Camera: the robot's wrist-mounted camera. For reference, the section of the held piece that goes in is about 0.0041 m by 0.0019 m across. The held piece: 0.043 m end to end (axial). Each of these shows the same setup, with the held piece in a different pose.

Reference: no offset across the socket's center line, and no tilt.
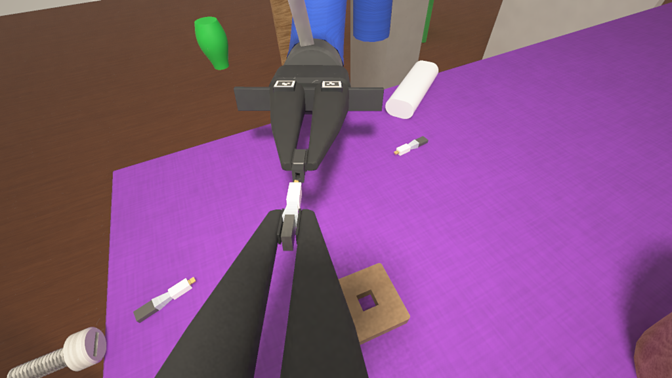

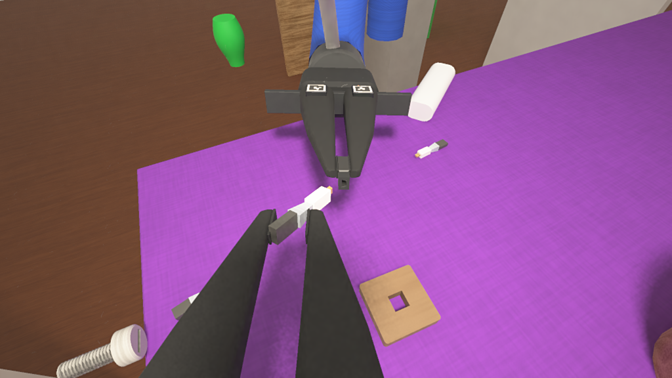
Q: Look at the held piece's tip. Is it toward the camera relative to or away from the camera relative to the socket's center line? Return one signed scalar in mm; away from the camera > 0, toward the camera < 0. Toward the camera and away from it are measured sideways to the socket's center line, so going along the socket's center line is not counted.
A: -5.1
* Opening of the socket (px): [343, 183]
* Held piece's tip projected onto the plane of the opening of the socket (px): [330, 176]

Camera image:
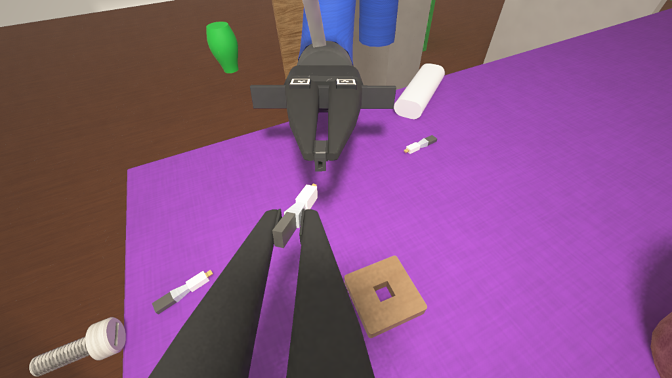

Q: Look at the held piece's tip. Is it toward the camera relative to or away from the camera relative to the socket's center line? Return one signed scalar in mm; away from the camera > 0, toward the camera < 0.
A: +5.2
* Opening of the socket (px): [320, 164]
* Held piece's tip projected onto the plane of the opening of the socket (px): [316, 172]

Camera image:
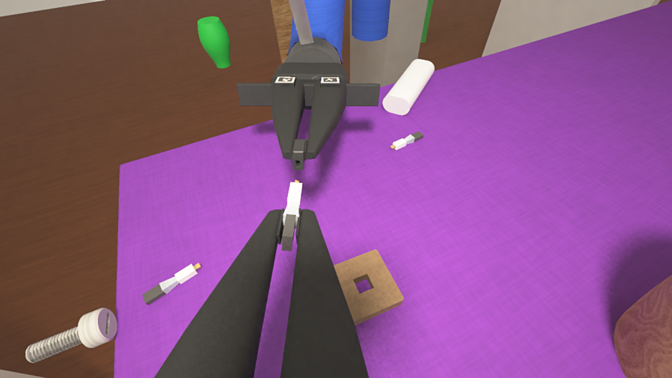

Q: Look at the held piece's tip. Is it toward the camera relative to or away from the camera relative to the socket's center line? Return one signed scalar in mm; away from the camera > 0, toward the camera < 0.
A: -0.8
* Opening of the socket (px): [297, 163]
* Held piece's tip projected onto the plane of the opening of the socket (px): [300, 162]

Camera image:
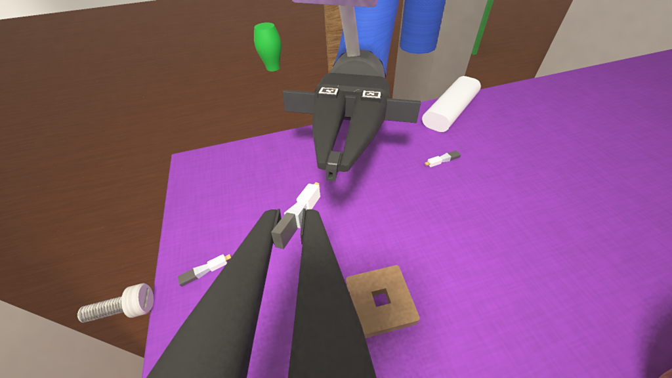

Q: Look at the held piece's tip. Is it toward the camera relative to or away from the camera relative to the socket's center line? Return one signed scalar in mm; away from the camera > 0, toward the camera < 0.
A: -8.2
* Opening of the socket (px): [330, 175]
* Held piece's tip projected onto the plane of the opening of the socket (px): [325, 161]

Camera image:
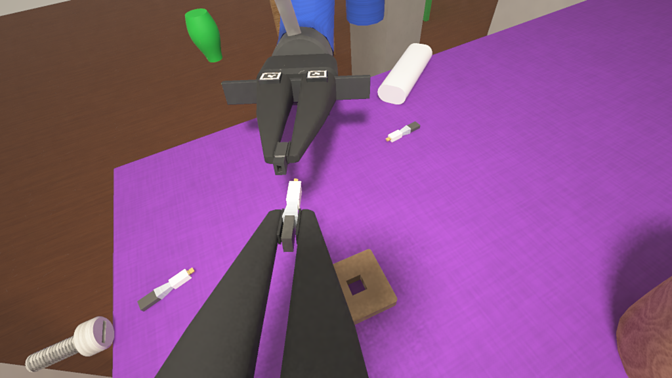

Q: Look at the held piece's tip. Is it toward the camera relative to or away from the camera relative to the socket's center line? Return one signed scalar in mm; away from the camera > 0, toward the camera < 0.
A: -4.1
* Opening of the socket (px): [279, 168]
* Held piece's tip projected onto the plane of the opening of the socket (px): [298, 166]

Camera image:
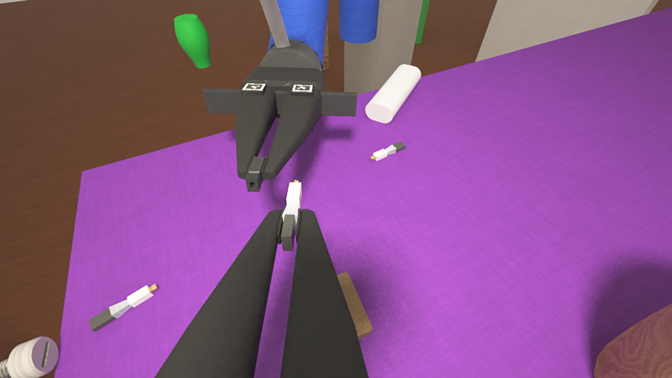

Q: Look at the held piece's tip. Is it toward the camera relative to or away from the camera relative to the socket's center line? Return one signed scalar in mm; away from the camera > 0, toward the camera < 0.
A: -8.9
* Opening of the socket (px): [252, 185]
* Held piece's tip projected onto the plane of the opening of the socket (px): [296, 182]

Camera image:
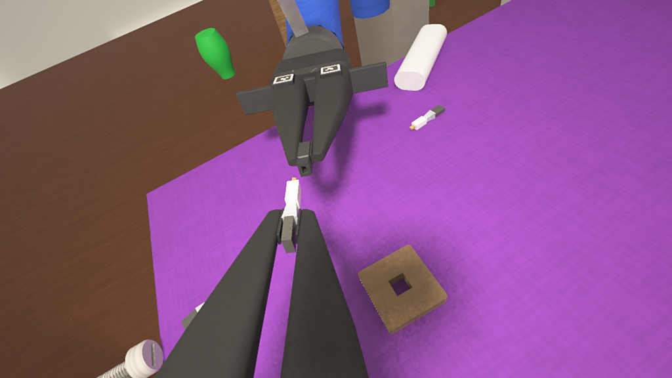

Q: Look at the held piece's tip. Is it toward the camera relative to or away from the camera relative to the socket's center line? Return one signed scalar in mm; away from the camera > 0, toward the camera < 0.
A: +3.5
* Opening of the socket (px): [304, 169]
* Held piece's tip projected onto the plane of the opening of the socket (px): [295, 174]
